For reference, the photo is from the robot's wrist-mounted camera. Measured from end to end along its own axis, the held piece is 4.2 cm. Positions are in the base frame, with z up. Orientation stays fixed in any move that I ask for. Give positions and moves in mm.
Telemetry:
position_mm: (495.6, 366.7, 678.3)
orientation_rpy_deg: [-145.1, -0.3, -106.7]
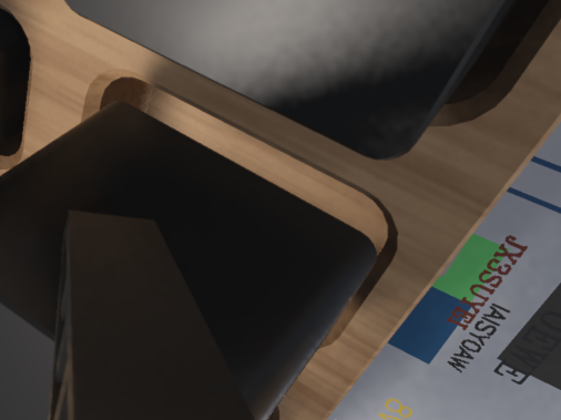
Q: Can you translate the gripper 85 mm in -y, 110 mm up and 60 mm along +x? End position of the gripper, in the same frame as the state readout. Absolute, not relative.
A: (555.6, 281.7, 788.3)
